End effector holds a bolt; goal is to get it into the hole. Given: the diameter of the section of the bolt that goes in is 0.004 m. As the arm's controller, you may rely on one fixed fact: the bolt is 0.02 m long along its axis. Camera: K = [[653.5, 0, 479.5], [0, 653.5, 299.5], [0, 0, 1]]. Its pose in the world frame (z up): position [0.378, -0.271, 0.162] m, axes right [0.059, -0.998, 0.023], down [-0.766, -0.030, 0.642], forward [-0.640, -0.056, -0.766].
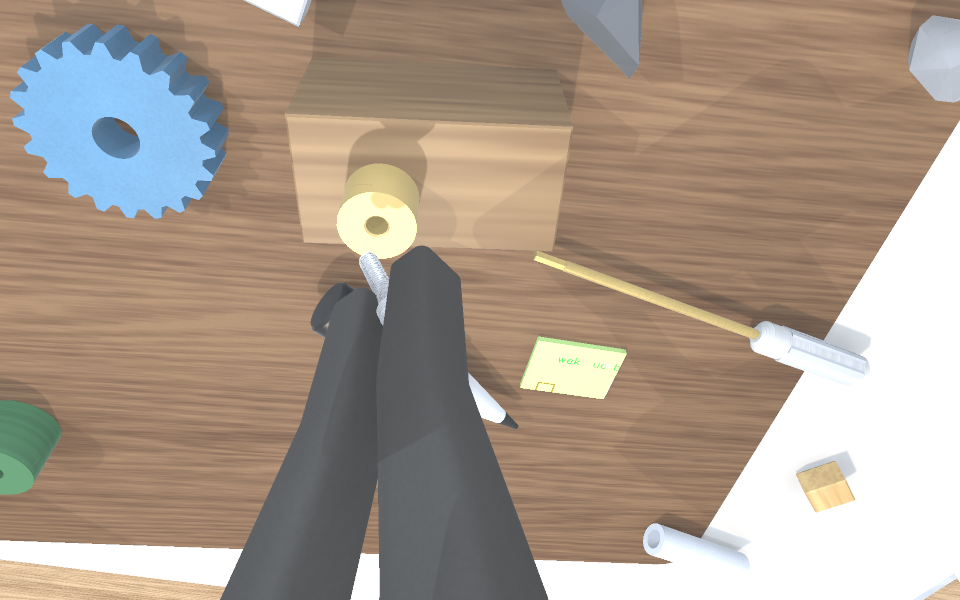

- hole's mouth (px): (376, 226)
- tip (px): (367, 260)
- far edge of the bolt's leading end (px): (366, 268)
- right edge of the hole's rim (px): (387, 228)
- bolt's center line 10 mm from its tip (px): (381, 287)
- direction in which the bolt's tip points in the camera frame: [-0.39, -0.56, 0.73]
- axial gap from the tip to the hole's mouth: 10.5 mm
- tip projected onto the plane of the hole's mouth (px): (373, 230)

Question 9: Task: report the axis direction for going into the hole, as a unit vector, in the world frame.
[0.00, 0.00, -1.00]

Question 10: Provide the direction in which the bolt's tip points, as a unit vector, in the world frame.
[-0.07, 0.37, -0.93]

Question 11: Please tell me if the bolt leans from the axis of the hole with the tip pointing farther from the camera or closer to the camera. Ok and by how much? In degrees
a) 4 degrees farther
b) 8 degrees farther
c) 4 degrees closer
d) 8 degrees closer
b

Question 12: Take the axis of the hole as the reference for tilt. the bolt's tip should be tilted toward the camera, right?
yes

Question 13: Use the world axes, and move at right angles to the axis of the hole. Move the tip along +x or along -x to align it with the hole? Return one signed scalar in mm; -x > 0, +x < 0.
-1.1

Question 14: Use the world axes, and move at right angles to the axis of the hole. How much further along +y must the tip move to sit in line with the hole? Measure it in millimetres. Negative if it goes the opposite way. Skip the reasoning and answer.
-0.8

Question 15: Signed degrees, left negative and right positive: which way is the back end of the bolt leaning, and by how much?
+20°

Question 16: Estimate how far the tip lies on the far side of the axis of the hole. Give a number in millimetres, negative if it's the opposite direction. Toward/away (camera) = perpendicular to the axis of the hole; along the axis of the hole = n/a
1.2
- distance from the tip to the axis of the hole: 1.3 mm
